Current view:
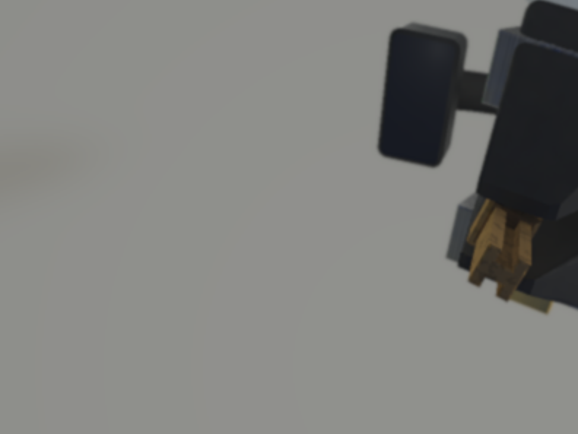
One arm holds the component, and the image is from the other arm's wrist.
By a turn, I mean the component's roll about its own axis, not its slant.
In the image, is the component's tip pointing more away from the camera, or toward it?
toward
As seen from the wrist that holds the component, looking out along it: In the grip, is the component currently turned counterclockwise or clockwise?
counterclockwise
